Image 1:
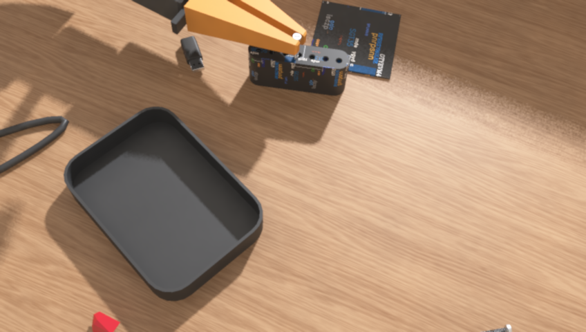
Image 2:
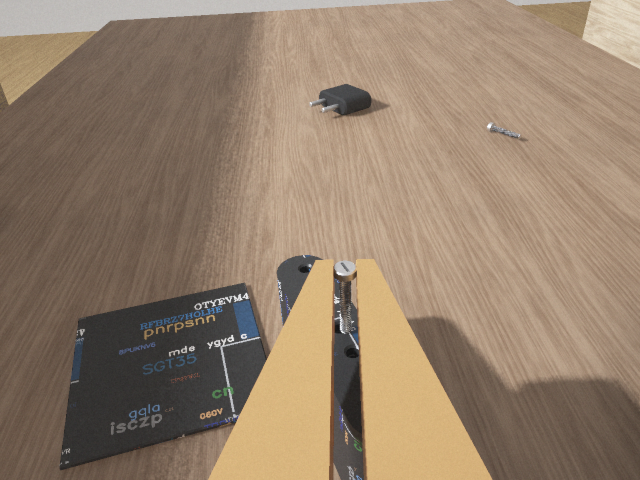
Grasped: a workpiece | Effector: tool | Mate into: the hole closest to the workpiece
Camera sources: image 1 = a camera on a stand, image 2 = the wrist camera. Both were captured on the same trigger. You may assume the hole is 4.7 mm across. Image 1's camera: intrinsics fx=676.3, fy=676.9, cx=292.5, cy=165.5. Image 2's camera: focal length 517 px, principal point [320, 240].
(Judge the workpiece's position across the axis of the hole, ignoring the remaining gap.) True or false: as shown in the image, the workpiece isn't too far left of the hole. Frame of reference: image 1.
False

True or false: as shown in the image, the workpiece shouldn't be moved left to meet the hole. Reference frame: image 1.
True

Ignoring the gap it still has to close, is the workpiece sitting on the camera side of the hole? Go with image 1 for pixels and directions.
Yes
